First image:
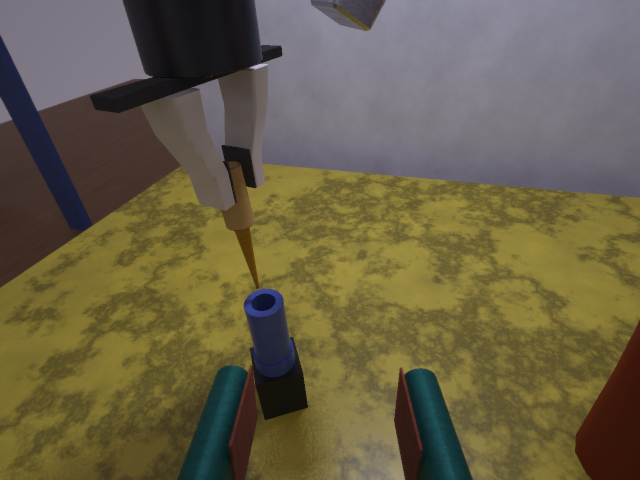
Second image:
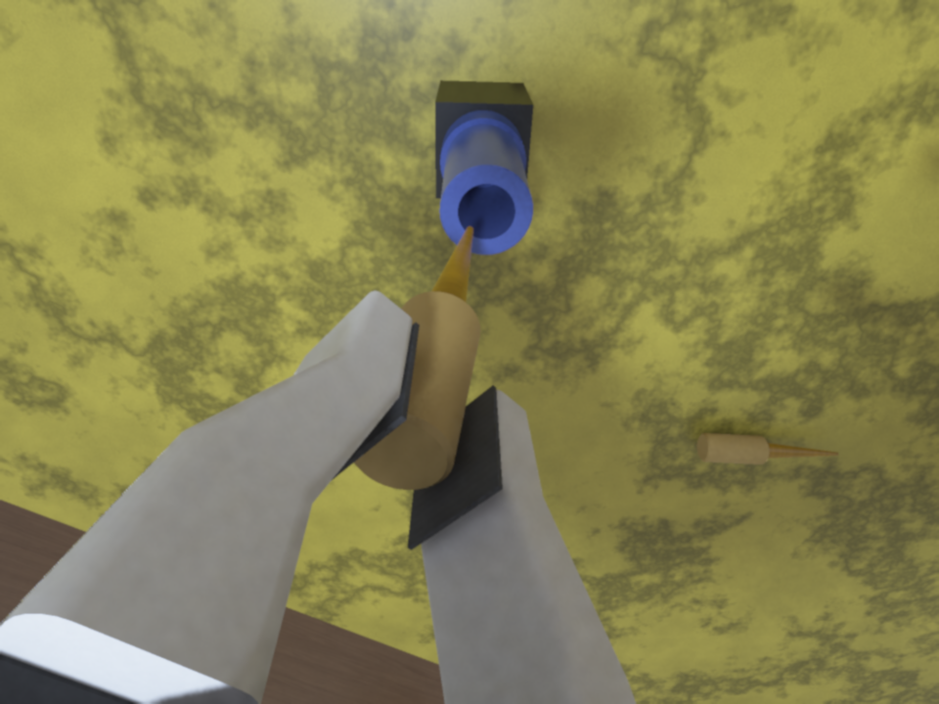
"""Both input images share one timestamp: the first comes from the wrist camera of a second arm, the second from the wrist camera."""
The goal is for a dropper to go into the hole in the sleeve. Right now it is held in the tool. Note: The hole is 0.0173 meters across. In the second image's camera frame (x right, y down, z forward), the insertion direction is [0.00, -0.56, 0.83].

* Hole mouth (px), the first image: x=263, y=302
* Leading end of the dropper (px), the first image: x=257, y=288
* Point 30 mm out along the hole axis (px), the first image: x=256, y=269
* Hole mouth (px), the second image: x=486, y=212
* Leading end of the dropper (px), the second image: x=469, y=229
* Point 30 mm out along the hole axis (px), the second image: x=489, y=254
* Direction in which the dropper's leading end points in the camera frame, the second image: [0.13, -0.59, 0.80]
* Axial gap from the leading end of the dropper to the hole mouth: 9.5 mm
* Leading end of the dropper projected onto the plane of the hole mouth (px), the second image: x=469, y=217
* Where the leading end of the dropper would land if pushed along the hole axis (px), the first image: x=260, y=298
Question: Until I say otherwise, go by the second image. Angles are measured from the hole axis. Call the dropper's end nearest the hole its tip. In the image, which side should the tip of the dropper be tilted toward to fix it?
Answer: Left
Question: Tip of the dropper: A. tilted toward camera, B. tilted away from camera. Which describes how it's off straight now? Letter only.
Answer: A
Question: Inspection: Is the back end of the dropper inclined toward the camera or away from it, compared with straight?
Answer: The back end is inclined 2° away from the camera.
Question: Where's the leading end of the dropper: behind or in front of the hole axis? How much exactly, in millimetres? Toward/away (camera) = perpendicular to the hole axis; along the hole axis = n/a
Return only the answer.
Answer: 1.4 mm behind
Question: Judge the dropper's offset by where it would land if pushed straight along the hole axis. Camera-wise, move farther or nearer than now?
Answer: Nearer
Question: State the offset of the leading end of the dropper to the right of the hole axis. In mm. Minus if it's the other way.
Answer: -5.0
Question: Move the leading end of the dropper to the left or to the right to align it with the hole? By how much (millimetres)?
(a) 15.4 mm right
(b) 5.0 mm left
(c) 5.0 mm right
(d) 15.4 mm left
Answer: c
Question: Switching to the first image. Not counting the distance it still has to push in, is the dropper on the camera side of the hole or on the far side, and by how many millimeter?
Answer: On the far side, 4.9 mm.
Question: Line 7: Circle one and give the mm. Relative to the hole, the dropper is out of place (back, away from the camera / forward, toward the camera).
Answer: Back, away from the camera, 4.9 mm
